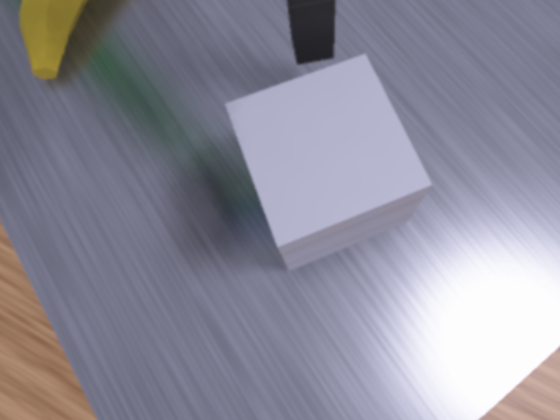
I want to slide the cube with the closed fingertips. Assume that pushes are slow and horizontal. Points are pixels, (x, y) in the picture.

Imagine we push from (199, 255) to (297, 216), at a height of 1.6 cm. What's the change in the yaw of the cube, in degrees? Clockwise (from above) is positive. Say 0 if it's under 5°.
-8
